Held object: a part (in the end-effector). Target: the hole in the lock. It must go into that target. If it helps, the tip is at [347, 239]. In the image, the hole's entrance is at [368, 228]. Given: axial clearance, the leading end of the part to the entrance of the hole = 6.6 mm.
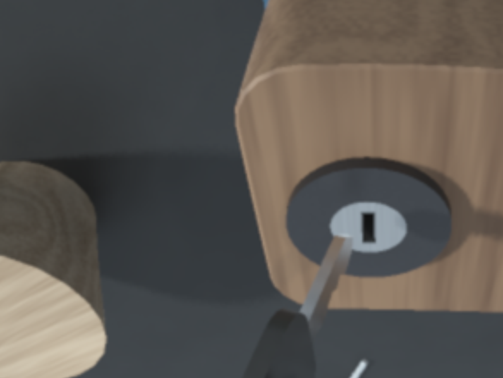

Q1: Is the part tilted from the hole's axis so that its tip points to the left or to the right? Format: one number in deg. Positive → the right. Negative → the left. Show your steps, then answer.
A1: Tip at [347, 239]
20 mm back along its center line: [307, 329]
If it were straight, that would be at [340, 333]
The difference has a component of 33.9 px to the left
At about 6.16 px/mm, that's 33.9 / 6.16 = 5.5 mm
Its back end leans asin(5.5 / 20) = 16° that way, so its tip points to the right
Final answer: 16

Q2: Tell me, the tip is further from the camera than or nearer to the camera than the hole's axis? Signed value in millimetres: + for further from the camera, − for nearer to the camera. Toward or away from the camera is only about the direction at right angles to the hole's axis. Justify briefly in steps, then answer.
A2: Tip at [347, 239], hole at [368, 228]
Gap along the axis ≈ 6.6 mm
Pushed straight in, it lands at [349, 212]
Its miss has a component of 14.7 px nearer to the camera
Scale that way ≈ 3.55 px/mm
Offset = 14.7 / 3.55 = 4.1 mm
Final answer: -4.1

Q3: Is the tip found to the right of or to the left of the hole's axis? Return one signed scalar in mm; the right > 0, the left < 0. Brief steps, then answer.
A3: Tip at [347, 239], hole at [368, 228]
Gap along the axis ≈ 6.6 mm
Pushed straight in, it lands at [349, 212]
Its miss has a component of 19.9 px to the left
Scale that way ≈ 5.37 px/mm
Offset = 19.9 / 5.37 = 3.7 mm
Final answer: -3.7

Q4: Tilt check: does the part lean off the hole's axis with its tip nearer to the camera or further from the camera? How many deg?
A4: 1 degree nearer
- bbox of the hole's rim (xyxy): [360, 212, 375, 243]
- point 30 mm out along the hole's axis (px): [361, 366]
